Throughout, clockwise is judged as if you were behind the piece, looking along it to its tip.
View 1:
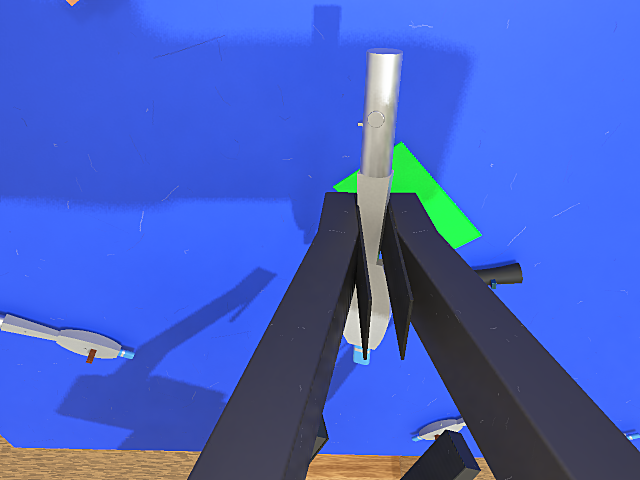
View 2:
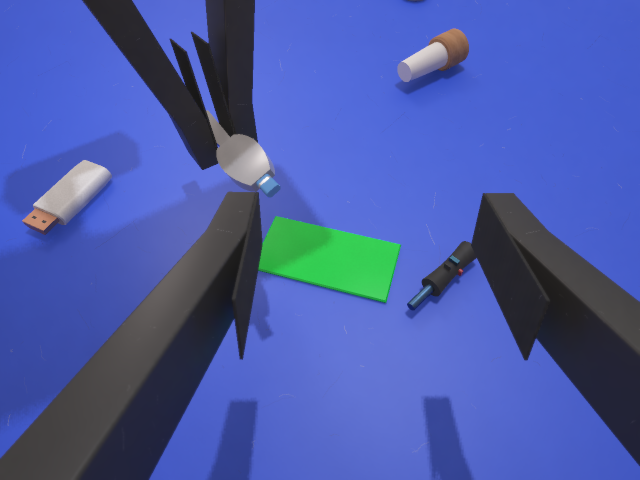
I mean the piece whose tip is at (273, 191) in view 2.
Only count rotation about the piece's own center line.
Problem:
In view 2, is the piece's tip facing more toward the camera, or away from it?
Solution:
toward
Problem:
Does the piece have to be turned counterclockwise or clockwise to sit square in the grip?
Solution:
counterclockwise
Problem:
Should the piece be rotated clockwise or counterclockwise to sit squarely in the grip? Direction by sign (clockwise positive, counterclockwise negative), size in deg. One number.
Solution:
-20
